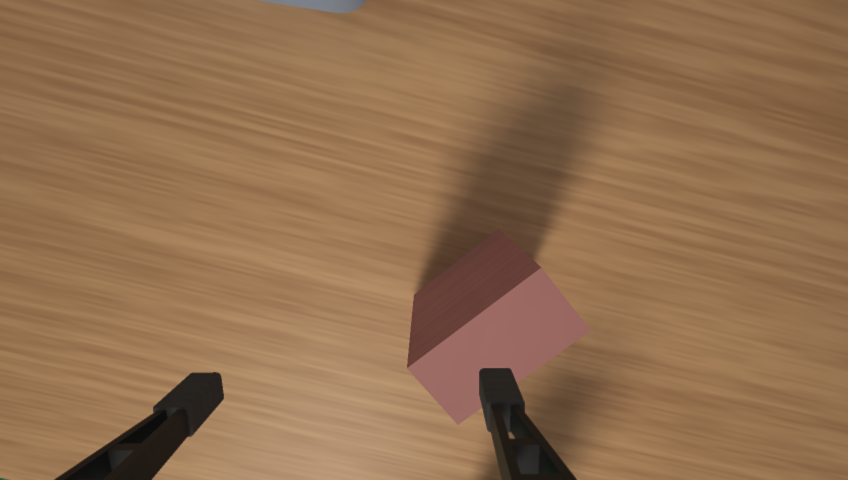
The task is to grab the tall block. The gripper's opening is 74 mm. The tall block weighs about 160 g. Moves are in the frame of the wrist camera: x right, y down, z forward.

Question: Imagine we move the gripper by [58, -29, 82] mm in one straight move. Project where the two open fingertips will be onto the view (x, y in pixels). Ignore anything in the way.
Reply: [423, 267] and [571, 264]

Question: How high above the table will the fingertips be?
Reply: 35 mm

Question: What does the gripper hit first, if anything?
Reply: The tall block

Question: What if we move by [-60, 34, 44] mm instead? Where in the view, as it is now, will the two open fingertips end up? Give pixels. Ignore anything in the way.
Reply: [132, 428] and [314, 425]

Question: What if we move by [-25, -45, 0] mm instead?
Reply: [137, 232] and [391, 227]

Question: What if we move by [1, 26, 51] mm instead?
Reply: [287, 401] and [463, 399]

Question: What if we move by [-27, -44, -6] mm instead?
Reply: [112, 235] and [382, 230]
